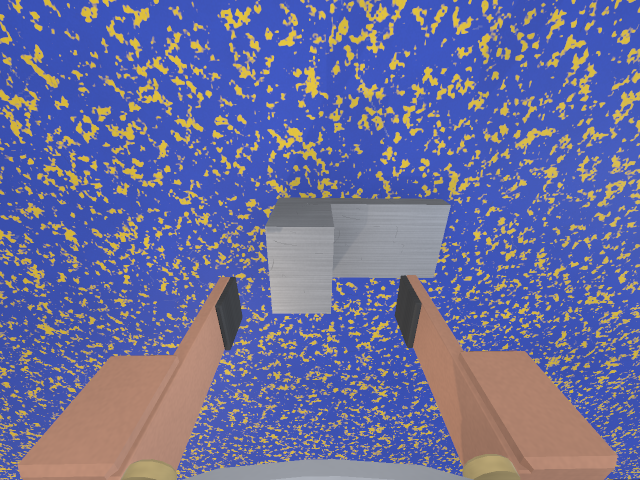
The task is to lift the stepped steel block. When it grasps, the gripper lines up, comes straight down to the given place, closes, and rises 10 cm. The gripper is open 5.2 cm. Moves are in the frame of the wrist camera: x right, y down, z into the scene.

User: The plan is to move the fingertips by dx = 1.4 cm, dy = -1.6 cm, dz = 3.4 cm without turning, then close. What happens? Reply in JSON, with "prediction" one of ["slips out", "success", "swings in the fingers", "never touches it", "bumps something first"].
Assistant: {"prediction": "bumps something first"}

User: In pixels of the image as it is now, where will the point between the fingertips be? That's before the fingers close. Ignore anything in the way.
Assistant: (349, 245)

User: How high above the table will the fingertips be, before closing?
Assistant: 2.1 cm

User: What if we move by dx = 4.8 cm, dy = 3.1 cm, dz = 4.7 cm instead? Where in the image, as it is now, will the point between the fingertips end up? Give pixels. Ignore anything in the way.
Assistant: (413, 337)

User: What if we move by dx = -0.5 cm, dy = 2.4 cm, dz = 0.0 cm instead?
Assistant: (304, 369)

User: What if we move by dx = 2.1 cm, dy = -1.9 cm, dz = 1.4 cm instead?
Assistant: (374, 238)

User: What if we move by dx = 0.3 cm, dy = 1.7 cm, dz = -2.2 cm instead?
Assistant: (330, 386)

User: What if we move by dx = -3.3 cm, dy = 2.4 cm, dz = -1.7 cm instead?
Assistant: (191, 402)

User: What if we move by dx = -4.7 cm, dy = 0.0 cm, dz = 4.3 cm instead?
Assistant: (223, 277)

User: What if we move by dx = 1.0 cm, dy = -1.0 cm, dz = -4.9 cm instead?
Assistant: (386, 303)
